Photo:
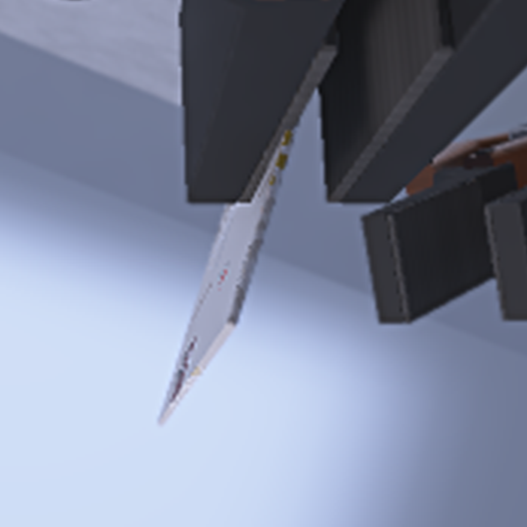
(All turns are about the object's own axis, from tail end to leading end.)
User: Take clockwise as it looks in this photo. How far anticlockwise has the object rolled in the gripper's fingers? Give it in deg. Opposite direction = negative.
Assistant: -19

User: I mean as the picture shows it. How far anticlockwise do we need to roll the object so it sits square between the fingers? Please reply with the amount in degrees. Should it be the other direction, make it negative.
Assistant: +19

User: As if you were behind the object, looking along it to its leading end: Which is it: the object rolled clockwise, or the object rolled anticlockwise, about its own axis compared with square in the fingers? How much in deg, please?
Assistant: clockwise, 19 deg

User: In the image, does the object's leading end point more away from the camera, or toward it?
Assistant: away
